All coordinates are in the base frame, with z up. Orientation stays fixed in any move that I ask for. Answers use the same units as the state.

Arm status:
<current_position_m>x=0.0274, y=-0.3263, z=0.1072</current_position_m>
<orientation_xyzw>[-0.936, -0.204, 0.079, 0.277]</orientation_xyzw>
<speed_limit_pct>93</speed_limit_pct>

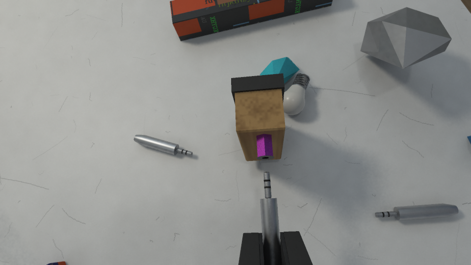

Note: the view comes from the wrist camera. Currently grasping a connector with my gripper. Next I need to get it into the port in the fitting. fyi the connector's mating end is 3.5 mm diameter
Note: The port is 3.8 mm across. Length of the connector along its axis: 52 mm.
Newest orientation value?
[-0.936, -0.204, 0.079, 0.277]
